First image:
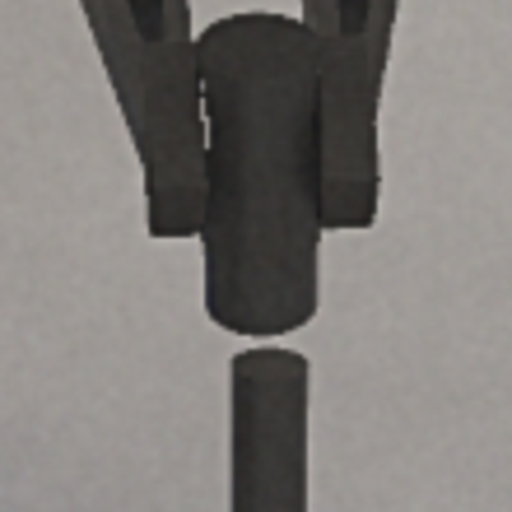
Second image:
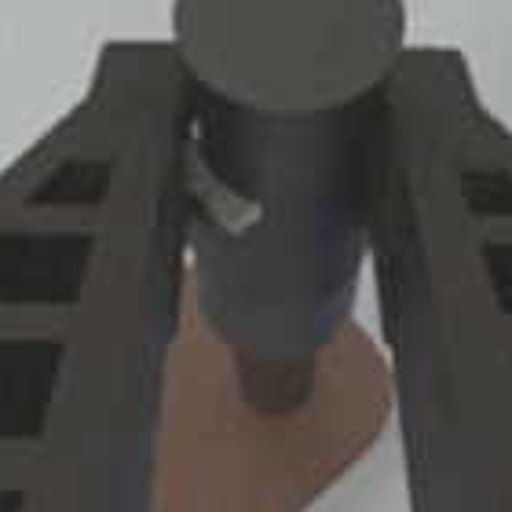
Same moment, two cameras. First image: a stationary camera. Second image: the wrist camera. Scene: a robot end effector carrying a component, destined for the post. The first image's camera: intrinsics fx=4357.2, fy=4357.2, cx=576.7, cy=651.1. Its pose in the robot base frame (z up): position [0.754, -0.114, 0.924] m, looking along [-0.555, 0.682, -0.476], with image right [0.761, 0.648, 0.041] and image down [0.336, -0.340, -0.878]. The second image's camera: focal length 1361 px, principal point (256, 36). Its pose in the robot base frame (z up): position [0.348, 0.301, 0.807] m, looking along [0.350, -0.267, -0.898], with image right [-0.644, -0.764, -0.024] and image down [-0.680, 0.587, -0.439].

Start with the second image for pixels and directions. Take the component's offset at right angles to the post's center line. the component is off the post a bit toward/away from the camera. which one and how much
toward, 5 mm
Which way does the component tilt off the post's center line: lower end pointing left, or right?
Left
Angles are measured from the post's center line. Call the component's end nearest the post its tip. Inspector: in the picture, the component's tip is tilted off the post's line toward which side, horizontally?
Left
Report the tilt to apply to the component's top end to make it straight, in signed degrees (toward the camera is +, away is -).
+11°
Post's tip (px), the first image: (269, 363)
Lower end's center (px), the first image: (261, 305)
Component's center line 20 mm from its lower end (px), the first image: (260, 182)
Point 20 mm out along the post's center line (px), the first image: (270, 227)
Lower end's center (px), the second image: (275, 285)
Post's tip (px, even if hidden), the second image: (269, 252)
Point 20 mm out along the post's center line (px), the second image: (266, 184)
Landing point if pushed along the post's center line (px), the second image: (276, 303)
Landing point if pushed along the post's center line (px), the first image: (261, 348)
